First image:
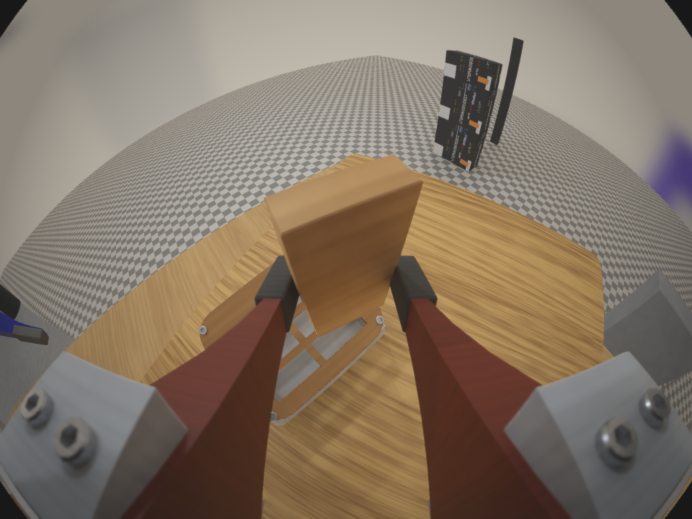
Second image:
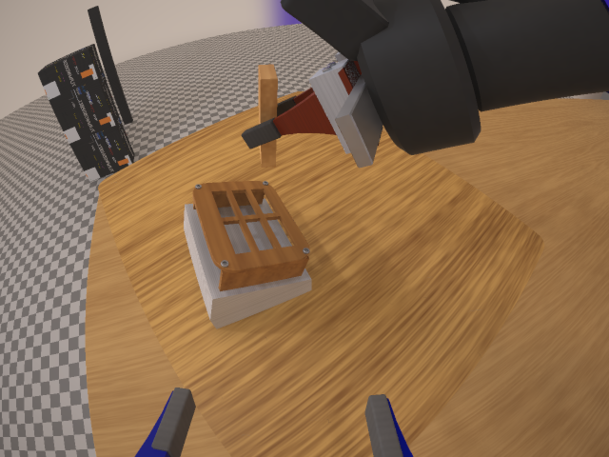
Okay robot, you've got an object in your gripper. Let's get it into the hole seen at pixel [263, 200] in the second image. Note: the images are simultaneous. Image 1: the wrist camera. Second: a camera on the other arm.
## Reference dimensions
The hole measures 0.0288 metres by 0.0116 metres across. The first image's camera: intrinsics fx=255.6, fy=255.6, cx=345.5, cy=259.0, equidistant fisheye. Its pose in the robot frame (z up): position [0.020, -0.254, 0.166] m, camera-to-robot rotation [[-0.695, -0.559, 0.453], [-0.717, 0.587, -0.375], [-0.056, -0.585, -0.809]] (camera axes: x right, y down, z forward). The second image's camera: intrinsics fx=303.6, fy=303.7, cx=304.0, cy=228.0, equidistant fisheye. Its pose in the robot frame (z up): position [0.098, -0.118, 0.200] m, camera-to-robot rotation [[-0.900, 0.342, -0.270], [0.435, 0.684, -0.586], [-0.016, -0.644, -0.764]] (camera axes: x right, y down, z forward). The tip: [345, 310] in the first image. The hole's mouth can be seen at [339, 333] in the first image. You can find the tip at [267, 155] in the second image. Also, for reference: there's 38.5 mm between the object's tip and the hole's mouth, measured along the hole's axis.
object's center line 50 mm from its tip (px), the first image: [345, 220]
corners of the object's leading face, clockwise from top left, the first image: [307, 315], [370, 285], [383, 305], [318, 337]
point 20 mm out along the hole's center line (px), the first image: [347, 329]
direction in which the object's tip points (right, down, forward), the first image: [0.00, 0.52, 0.85]
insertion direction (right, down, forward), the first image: [-0.18, 0.36, 0.91]
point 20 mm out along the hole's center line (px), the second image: [269, 178]
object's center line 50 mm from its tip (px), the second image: [267, 85]
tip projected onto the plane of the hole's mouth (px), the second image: [255, 200]
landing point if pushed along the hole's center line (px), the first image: [331, 323]

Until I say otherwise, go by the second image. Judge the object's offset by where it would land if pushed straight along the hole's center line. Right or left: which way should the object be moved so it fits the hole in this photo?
right

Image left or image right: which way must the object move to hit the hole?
Image right

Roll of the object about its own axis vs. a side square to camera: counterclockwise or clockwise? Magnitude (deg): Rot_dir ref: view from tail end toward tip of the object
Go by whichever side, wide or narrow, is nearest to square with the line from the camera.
counterclockwise, 4°

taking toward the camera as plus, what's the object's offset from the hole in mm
+2.7 mm

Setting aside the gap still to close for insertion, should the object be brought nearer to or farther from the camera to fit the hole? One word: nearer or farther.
farther

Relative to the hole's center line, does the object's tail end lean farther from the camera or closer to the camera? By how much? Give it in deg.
closer, 8°

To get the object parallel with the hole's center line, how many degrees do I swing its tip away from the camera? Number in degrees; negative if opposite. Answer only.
-8

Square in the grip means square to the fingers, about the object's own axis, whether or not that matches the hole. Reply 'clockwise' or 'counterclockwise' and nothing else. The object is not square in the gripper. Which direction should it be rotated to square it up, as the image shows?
clockwise

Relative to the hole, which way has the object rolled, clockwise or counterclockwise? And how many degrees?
clockwise, 16°

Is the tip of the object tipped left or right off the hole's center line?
right

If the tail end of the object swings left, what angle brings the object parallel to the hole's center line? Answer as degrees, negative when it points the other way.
-13
